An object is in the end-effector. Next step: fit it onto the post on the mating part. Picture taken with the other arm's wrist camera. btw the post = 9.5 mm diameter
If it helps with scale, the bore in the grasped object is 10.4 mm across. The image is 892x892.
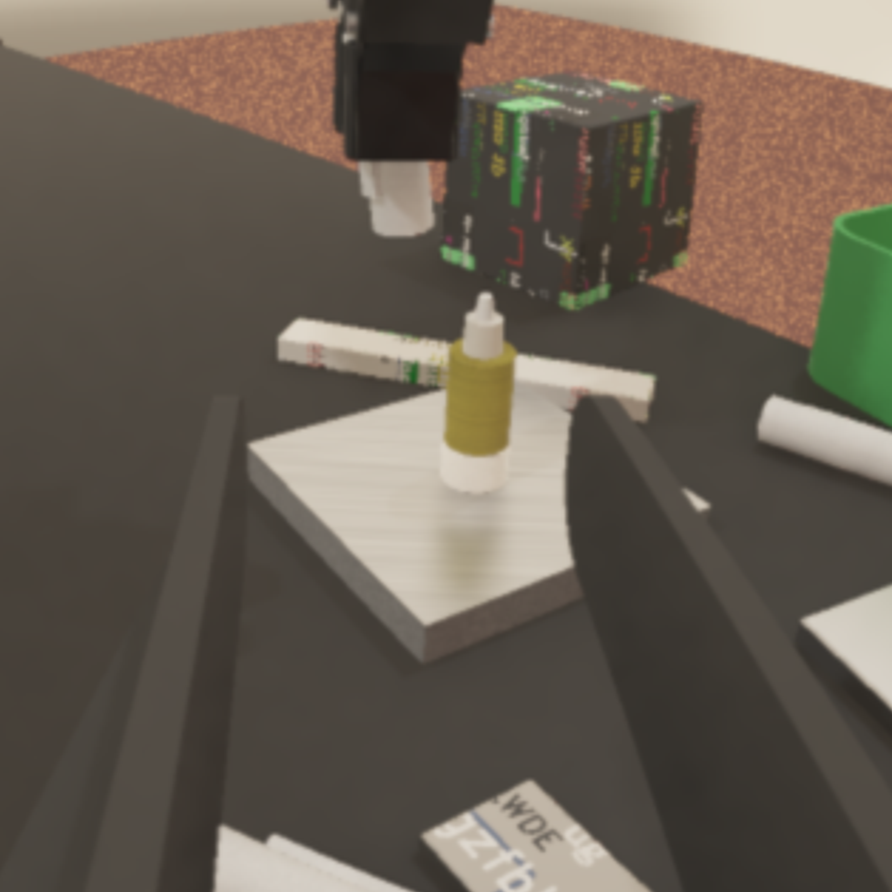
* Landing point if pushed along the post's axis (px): (401, 298)
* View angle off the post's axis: 67 degrees

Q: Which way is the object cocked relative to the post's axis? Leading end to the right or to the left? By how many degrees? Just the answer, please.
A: 7 degrees right
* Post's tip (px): (485, 296)
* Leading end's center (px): (403, 226)
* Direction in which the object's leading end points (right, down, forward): [0.13, 0.91, 0.39]
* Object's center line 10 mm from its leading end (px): (399, 184)
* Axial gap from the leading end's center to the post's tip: 17.5 mm
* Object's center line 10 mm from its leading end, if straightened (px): (404, 183)
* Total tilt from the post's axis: 7 degrees
